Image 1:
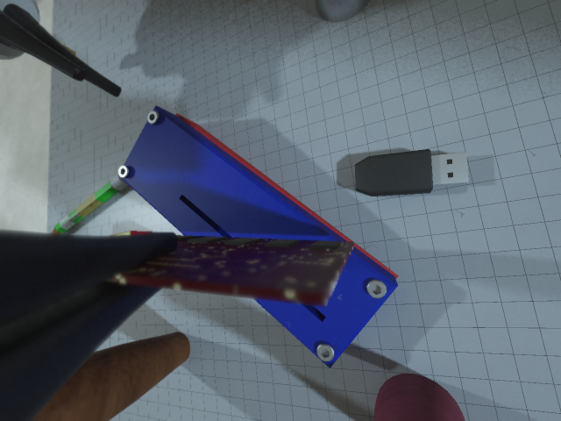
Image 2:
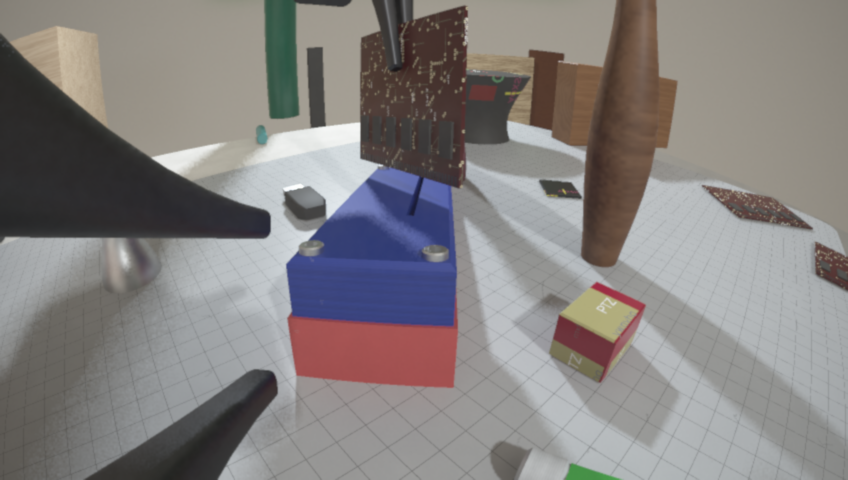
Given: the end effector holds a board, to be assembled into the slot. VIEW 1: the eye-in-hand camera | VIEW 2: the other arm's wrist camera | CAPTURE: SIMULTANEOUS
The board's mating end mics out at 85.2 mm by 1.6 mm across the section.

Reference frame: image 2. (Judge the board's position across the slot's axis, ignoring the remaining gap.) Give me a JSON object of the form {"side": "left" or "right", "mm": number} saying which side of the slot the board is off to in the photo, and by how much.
{"side": "left", "mm": 7.7}
